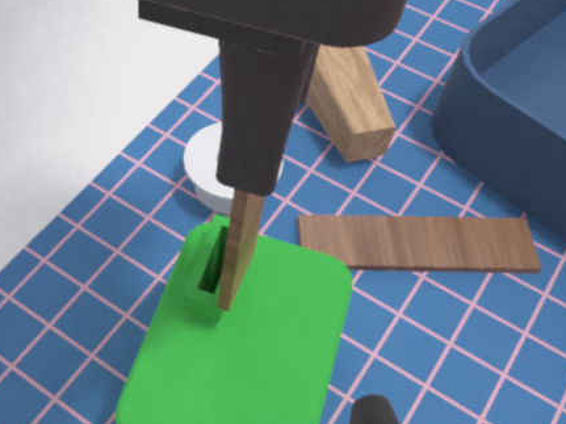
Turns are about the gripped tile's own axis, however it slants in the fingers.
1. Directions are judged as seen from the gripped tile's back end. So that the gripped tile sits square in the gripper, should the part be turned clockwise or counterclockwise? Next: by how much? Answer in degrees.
4° counterclockwise
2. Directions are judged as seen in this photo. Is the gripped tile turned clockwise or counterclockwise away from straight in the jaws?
clockwise
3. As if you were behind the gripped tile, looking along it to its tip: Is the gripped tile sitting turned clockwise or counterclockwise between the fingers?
clockwise
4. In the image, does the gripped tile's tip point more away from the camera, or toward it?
away
